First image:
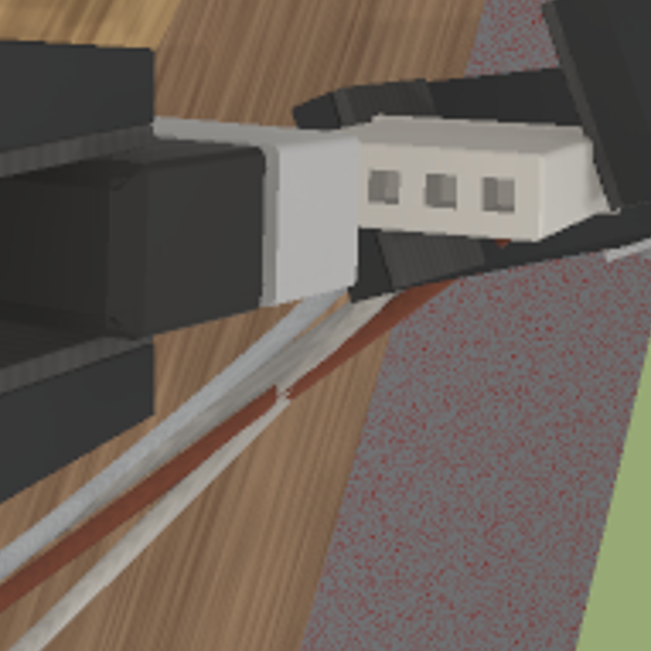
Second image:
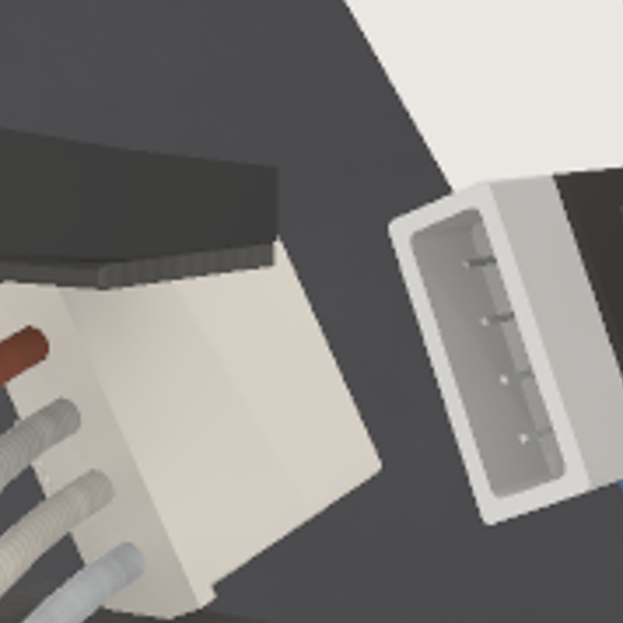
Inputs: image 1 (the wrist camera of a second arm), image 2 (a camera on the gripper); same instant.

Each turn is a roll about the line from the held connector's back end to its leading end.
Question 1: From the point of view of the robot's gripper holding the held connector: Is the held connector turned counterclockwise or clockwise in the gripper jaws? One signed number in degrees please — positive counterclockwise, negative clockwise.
22.9
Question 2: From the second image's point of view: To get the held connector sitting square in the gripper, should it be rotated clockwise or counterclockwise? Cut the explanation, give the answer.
Clockwise
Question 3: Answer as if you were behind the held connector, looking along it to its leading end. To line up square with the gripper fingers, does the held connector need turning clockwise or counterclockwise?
Clockwise
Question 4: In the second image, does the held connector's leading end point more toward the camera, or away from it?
Away
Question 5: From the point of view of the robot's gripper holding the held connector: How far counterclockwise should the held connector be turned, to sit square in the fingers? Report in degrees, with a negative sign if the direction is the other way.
-22.9
